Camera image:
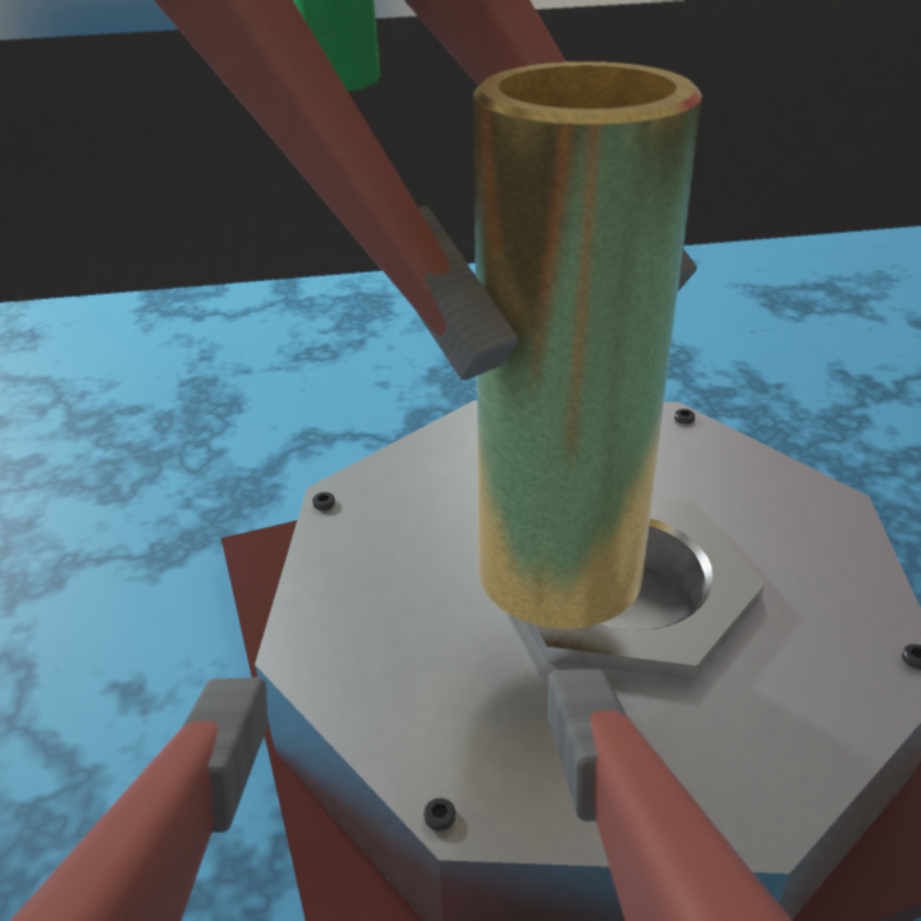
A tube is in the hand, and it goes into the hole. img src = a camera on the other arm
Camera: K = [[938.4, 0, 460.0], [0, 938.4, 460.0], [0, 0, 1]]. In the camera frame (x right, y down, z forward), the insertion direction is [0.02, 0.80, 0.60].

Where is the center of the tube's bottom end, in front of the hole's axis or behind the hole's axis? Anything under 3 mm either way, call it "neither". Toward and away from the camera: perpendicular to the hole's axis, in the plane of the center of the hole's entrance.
in front

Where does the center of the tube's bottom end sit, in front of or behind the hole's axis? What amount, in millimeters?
in front, 19.4 mm

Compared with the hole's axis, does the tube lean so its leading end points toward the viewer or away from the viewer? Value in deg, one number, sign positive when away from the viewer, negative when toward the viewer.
-2

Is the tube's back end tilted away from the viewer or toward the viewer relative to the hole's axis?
away

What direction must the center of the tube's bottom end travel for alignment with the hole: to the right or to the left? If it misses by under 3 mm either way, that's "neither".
right

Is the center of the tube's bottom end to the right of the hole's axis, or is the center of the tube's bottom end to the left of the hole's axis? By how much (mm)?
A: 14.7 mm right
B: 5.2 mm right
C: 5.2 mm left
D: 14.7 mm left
D
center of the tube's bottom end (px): x=560, y=570
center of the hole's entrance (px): x=626, y=567
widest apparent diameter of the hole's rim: 158 px
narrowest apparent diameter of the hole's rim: 106 px
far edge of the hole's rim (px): x=629, y=517
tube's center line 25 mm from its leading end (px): x=565, y=475
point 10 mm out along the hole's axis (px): x=630, y=536

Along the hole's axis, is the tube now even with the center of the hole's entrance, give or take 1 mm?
no
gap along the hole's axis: 15.6 mm
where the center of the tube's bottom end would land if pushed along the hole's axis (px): x=557, y=621
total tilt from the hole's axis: 2°
